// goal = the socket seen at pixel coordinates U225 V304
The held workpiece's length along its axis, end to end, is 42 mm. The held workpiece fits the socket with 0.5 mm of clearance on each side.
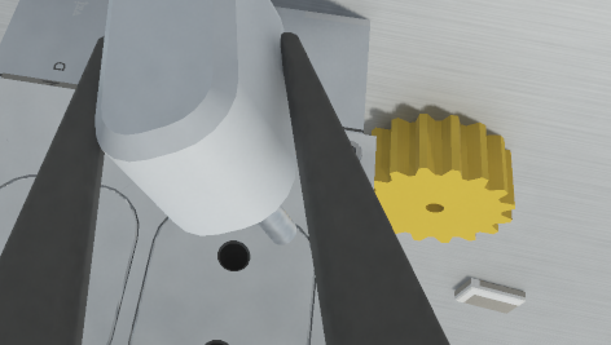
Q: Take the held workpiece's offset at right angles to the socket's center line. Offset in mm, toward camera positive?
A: -11 mm

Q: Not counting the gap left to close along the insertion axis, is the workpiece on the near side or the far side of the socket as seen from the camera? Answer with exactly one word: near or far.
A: far

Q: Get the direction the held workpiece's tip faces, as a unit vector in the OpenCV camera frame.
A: [0.42, 0.61, 0.67]

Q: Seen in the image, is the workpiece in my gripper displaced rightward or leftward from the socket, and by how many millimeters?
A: Rightward, 6 mm

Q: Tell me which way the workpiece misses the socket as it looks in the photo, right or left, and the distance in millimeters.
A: Right, 6 millimeters

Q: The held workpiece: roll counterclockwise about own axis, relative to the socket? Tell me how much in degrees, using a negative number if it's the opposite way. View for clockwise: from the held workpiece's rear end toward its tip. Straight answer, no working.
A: +11

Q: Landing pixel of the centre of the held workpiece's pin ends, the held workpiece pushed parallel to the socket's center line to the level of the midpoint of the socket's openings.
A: (267,254)

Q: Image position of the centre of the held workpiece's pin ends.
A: (280,179)

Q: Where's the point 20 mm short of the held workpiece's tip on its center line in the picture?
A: (230,111)

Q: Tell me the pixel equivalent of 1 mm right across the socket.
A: 5.5

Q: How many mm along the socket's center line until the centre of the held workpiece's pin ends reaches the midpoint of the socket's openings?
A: 29 mm

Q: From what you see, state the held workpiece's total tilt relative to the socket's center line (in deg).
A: 26
